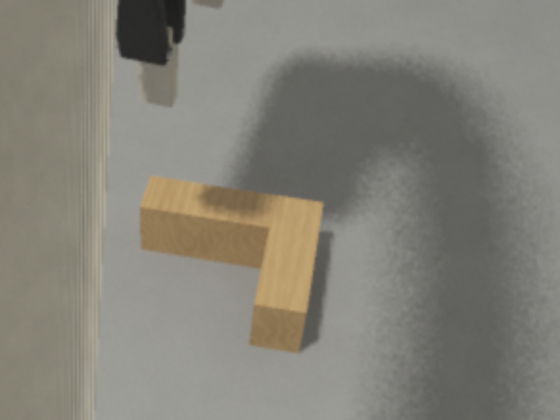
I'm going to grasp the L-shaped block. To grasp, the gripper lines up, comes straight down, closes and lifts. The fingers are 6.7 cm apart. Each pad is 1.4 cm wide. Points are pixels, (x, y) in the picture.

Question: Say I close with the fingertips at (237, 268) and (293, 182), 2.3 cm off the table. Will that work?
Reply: Yes.
